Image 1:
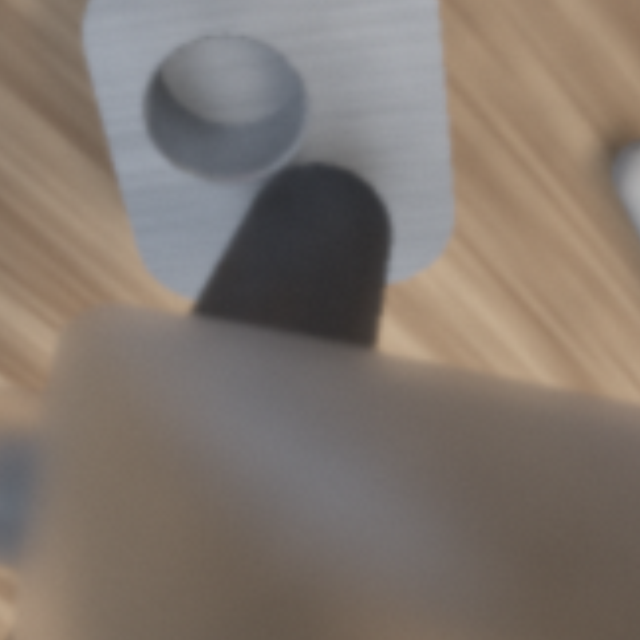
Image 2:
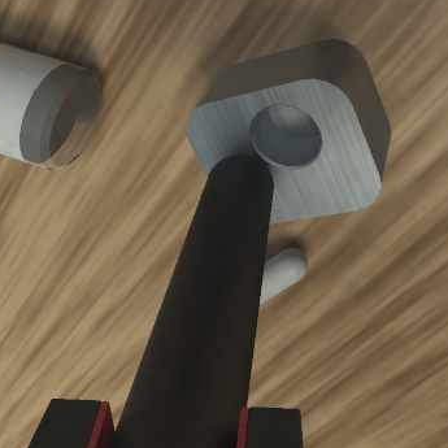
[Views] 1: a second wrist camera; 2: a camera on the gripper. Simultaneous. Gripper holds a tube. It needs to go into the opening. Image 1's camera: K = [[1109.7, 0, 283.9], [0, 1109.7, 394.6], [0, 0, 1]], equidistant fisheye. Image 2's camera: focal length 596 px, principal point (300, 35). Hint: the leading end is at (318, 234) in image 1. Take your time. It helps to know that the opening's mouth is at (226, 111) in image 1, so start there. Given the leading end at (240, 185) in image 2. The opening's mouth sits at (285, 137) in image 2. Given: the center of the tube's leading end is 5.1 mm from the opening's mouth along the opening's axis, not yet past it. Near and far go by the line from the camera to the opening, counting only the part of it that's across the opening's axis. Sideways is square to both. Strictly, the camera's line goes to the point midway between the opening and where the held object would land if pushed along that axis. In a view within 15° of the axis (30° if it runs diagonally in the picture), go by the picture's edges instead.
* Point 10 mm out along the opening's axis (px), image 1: (221, 148)
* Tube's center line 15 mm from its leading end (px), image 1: (305, 273)
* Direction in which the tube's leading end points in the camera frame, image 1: [0.13, -0.44, 0.89]
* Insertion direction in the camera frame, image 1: [0.01, -0.66, 0.75]
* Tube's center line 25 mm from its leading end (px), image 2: (229, 233)
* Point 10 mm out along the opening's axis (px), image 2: (275, 157)
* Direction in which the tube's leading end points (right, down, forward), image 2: [0.02, -0.23, 0.97]
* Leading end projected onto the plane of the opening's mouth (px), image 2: (246, 175)
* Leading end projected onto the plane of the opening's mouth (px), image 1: (318, 214)
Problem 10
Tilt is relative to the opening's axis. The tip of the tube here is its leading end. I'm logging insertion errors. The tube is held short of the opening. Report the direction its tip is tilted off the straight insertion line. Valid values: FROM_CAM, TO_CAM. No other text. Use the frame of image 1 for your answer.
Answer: FROM_CAM
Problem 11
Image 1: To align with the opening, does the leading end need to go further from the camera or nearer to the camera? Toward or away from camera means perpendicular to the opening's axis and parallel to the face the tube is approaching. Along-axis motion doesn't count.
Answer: Nearer
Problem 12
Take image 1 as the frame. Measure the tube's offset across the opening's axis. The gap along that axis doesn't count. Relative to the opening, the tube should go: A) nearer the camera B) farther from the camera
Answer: A
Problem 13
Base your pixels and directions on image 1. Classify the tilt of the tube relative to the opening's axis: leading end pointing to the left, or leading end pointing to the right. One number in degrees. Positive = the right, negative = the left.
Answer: 8
